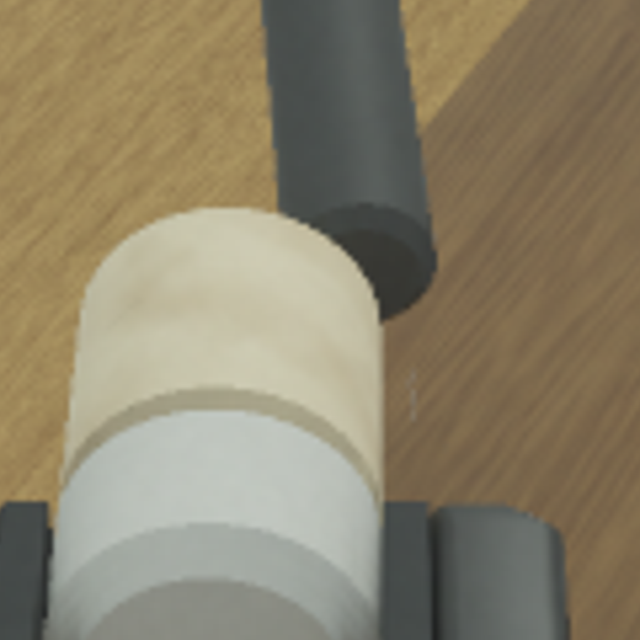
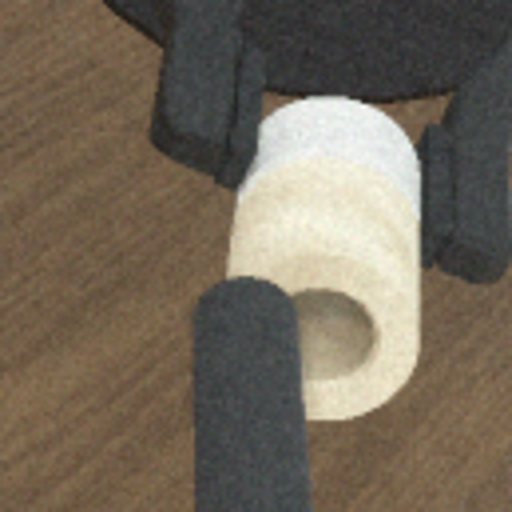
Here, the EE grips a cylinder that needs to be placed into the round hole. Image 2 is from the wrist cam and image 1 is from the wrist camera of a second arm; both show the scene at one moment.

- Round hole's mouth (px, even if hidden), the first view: (230, 331)
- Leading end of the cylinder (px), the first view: (361, 276)
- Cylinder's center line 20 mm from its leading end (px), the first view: (335, 49)
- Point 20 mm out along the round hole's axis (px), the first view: (242, 108)
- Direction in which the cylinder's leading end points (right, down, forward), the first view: [0.07, 0.62, -0.78]
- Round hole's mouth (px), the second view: (319, 339)
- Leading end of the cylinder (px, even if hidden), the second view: (244, 314)
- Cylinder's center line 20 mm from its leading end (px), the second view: (252, 482)
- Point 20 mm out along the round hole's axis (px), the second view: (310, 506)
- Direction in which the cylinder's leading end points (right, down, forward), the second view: [-0.08, -0.59, 0.80]
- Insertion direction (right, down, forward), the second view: [0.01, -0.59, 0.81]
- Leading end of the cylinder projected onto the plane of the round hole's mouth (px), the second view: (246, 293)
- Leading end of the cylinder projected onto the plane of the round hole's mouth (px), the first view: (361, 309)
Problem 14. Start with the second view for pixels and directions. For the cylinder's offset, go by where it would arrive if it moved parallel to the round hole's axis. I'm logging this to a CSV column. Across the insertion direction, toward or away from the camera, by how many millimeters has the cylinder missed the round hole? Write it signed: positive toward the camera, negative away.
3
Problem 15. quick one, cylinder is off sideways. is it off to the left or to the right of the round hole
to the left
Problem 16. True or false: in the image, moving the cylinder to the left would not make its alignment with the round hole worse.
False
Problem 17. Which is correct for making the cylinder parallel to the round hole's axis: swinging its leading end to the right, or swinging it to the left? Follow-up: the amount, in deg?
Right, 5°
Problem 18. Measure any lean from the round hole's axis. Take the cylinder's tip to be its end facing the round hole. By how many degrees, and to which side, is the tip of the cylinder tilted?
5° to the left
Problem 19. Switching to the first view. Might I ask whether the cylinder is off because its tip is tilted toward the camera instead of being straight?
No
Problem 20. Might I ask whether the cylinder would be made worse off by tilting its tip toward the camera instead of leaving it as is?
No
